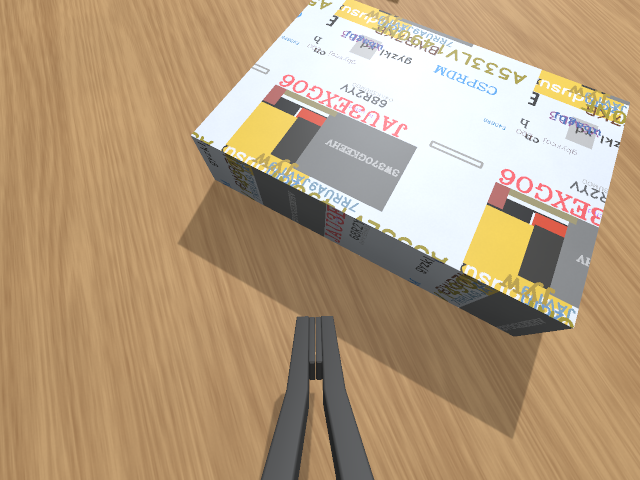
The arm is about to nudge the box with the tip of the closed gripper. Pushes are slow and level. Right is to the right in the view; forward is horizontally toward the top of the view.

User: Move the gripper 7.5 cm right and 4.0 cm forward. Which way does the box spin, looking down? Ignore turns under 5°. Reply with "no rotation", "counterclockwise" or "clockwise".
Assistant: counterclockwise
